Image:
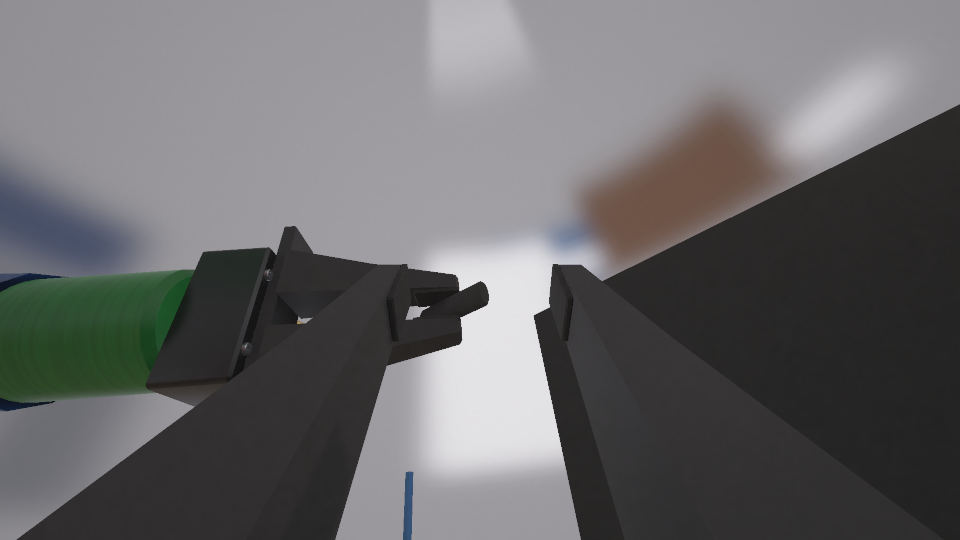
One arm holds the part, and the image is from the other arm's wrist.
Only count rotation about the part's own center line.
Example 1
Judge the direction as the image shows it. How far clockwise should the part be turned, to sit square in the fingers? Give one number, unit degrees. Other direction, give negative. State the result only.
0
